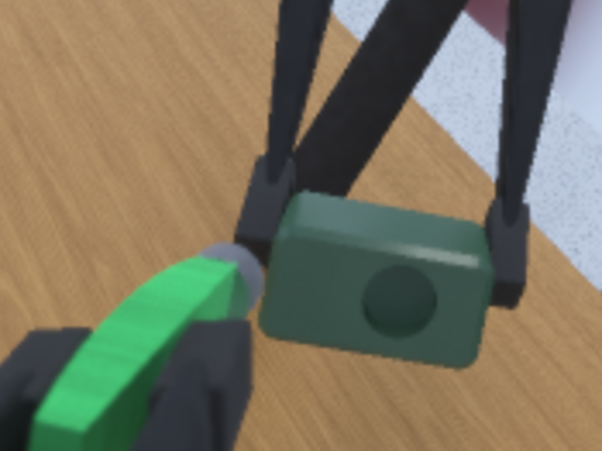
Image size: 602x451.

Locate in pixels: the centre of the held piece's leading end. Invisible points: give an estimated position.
(226, 279)
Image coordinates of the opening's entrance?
(399, 301)
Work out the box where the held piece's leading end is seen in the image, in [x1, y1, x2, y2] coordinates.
[191, 243, 262, 315]
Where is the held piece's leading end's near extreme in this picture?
(234, 244)
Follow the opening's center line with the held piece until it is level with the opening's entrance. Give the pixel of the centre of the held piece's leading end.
(251, 229)
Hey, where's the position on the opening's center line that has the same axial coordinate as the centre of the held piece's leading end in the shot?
(397, 362)
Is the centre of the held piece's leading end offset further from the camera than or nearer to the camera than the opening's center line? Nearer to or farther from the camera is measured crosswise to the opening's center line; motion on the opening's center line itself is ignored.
nearer
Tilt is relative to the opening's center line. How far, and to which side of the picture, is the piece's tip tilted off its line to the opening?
8° to the right
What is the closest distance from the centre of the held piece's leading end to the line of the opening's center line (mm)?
32.5 mm
